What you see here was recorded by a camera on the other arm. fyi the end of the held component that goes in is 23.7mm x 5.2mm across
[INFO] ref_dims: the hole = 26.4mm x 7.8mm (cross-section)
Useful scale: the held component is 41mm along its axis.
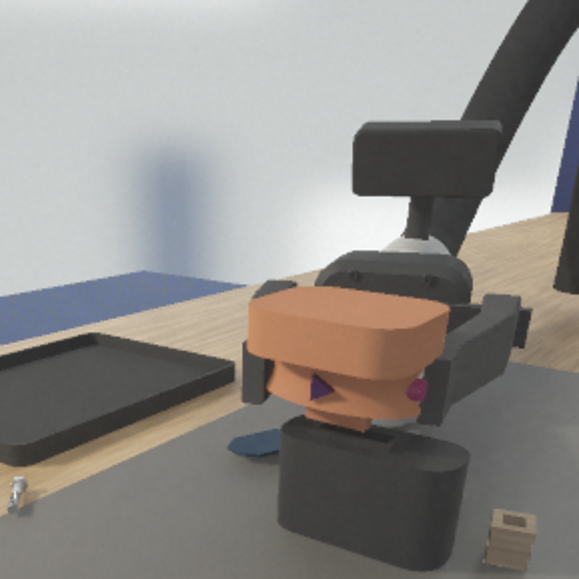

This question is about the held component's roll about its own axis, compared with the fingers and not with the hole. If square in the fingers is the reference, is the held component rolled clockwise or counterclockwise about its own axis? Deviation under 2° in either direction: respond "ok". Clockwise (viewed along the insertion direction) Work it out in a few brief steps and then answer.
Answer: Across its bottom, its midline runs from [309, 415] to [366, 429]
Square in the fingers, that would run from [306, 418] to [369, 426]
So it's rolled about 16° clockwise
=> Clockwise
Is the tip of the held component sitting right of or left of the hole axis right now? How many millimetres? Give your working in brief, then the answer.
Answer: Bottom at [337, 422], hole at [355, 431]
Gap along the axis ≈ 2.1 mm
Pushed straight in, it lands at [337, 427]
Its miss has a component of 19.1 px left
Scale that way ≈ 2.86 px/mm
Offset = 19.1 / 2.86 = 6.7 mm
=> 6.7 mm left
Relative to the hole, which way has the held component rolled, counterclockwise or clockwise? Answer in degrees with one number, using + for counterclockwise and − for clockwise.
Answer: -1
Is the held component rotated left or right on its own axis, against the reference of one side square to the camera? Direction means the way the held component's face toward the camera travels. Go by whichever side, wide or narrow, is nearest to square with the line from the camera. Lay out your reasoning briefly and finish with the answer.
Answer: Across its bottom, its midline runs from [309, 415] to [366, 429]
Square to the camera, that would run from [305, 420] to [369, 424]
So it's rolled about 26° left
=> Left
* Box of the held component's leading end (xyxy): [306, 413, 369, 431]
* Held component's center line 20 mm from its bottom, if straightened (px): [342, 366]
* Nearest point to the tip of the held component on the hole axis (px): [356, 426]
